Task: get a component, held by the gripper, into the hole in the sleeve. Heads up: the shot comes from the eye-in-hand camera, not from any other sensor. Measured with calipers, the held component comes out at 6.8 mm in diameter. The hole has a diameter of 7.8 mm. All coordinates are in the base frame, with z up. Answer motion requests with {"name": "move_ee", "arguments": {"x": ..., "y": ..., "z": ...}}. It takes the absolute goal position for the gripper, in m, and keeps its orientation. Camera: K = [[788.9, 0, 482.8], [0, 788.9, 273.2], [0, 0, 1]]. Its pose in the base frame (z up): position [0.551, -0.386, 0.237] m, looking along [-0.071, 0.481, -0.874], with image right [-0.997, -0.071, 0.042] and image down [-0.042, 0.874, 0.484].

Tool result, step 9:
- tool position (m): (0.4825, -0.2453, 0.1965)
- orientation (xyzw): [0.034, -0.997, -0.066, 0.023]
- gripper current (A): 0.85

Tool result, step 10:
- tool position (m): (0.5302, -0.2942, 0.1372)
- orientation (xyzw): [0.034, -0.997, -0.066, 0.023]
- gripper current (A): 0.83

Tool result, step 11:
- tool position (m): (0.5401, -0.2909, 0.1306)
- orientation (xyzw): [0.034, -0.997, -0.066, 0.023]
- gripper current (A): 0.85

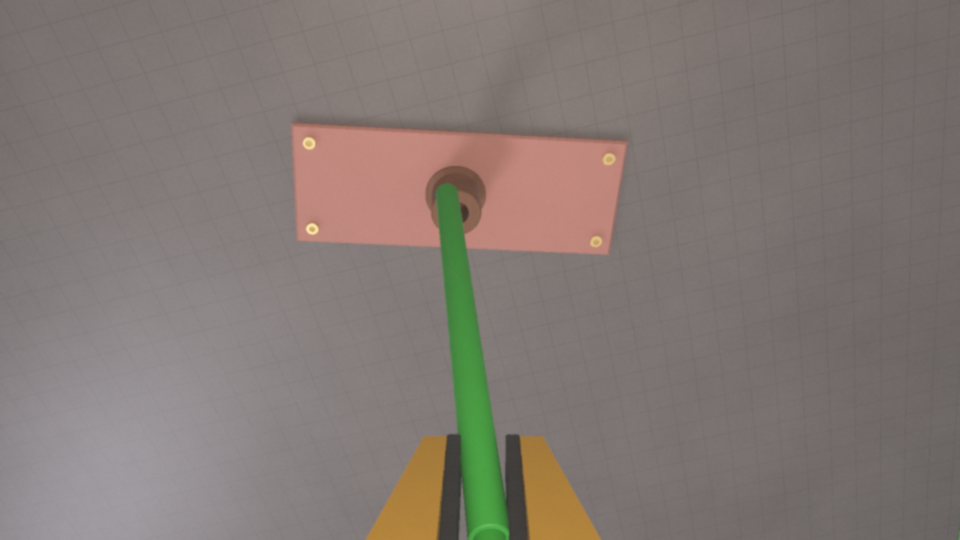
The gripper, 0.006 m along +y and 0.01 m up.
{"name": "move_ee", "arguments": {"x": 0.5401, "y": -0.2849, "z": 0.1406}}

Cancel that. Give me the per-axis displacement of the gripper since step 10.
(0.0099, 0.0033, -0.0066)
